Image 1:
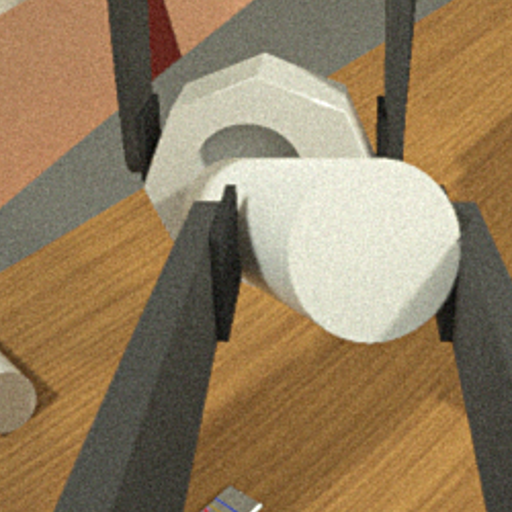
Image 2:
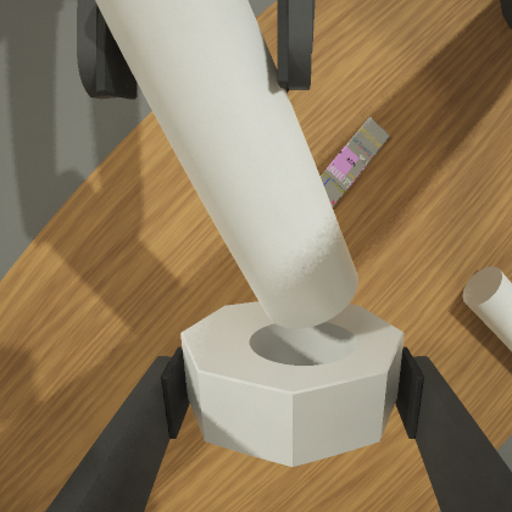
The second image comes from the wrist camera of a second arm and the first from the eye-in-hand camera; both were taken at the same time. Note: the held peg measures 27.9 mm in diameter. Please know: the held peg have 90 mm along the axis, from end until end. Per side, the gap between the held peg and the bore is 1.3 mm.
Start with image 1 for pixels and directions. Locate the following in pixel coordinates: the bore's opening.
(248, 175)

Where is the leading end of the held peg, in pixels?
(236, 211)

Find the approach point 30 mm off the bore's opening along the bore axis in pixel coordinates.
(235, 228)

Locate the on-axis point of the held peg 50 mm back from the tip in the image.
(295, 228)

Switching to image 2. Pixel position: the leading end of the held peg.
(310, 290)

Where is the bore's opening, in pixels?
(303, 340)

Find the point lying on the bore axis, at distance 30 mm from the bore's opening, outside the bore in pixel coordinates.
(304, 236)

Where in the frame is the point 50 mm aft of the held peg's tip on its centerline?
(236, 134)

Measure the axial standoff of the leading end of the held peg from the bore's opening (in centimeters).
1.36 cm

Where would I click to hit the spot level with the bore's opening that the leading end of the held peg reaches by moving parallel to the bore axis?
(309, 334)

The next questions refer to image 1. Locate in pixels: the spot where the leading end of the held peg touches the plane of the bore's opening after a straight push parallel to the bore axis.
(242, 188)

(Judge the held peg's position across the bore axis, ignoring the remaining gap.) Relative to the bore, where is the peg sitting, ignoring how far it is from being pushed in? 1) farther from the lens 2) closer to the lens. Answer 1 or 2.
1

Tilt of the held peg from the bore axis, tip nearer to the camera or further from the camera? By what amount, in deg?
Further, 28°

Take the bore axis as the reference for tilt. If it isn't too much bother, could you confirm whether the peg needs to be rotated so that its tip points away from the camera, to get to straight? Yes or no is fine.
No

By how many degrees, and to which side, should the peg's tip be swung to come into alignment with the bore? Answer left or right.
14 degrees, right

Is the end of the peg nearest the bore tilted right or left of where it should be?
left
